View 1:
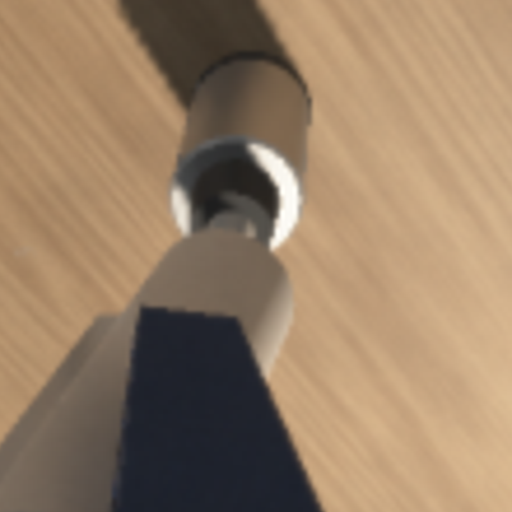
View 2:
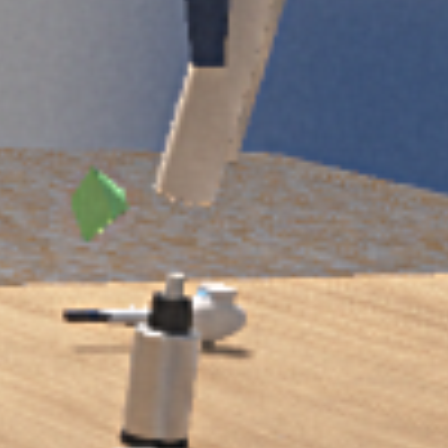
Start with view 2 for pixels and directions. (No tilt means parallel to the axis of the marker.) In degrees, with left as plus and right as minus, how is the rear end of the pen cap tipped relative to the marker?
-9°
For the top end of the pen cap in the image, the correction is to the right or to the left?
left
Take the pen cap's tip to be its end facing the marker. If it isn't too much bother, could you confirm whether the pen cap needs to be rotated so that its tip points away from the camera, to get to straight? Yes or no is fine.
No
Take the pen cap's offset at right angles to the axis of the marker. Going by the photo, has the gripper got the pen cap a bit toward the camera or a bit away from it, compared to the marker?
A bit toward the camera, 6 mm.
